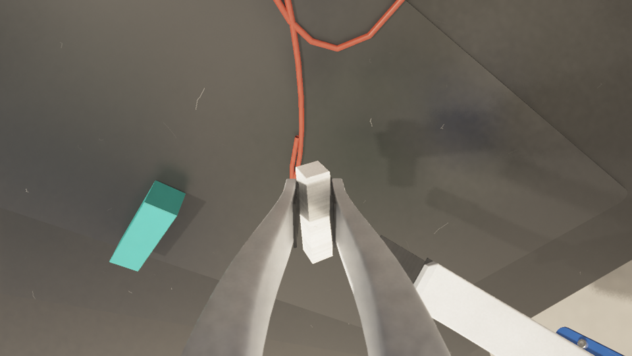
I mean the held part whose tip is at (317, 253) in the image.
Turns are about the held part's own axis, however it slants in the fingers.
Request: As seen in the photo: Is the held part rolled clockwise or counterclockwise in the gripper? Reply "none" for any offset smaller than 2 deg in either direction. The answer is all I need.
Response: counterclockwise

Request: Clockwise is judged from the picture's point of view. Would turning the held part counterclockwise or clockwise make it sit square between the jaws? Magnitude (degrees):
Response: clockwise, 26 deg

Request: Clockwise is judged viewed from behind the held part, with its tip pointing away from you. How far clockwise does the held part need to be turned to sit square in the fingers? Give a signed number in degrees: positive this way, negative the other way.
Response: 26

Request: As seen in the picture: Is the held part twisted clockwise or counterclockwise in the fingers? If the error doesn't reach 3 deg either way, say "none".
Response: counterclockwise
